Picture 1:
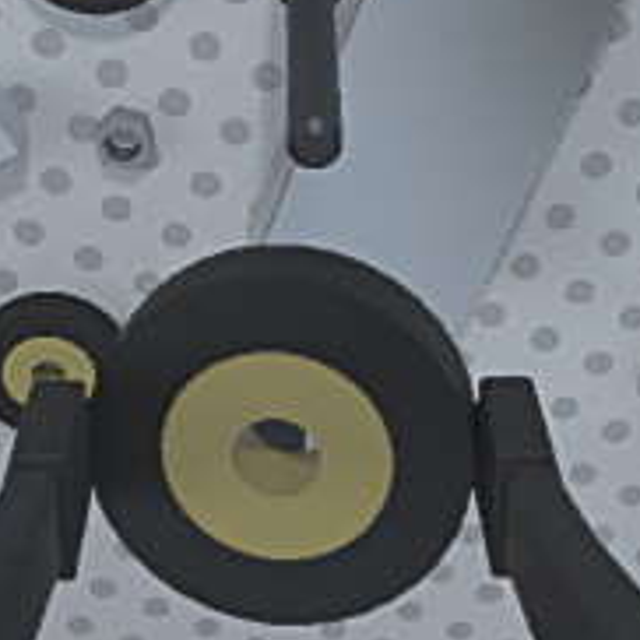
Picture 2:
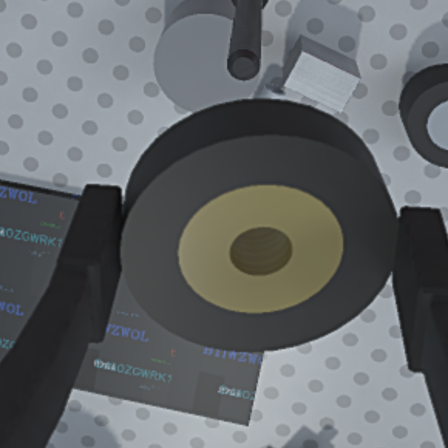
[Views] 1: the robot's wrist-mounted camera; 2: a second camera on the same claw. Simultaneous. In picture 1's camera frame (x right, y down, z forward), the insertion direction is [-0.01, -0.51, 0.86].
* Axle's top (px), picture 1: (314, 149)
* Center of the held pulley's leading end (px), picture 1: (289, 415)
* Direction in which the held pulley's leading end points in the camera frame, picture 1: [0.13, -0.36, 0.92]
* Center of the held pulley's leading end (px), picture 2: (253, 204)
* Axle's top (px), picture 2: (243, 67)
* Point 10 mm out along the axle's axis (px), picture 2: (241, 84)
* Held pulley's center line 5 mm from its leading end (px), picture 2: (257, 228)
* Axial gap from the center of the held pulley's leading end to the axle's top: 58 mm
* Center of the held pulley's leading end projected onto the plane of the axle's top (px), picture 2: (258, 63)
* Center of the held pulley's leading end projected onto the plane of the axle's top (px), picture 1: (289, 155)

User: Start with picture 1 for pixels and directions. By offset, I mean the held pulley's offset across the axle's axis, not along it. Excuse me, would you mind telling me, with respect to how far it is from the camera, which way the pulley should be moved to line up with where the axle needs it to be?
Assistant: Nearer the camera

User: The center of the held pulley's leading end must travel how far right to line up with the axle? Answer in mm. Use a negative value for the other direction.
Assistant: 3

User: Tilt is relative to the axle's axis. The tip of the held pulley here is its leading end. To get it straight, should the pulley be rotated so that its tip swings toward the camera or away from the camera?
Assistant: Toward the camera

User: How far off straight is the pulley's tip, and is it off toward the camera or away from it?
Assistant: 9.4°, away from the camera

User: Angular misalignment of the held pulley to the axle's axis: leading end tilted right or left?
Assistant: Right

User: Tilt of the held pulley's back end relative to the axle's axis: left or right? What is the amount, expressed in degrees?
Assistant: 8.1° left

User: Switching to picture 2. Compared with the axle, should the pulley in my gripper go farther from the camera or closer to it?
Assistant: It should go farther from the camera.

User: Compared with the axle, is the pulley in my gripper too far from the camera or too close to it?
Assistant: It's too close to the camera.
